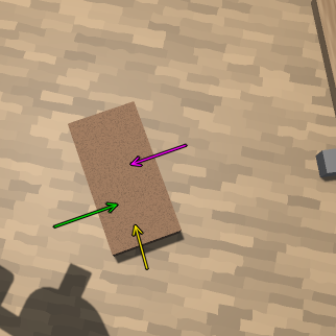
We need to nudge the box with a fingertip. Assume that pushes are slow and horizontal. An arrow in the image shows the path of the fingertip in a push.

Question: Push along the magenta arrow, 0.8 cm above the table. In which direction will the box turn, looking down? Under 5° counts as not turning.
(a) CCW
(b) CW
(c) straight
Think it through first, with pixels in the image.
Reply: The push goes from [185, 145] to [131, 164].
In the image, it goes mostly left.
The center of mass is at [124, 178].
The push's line passes above the center of mass.
Pushing left, above the center of mass, turns it counterclockwise.
Answer: a
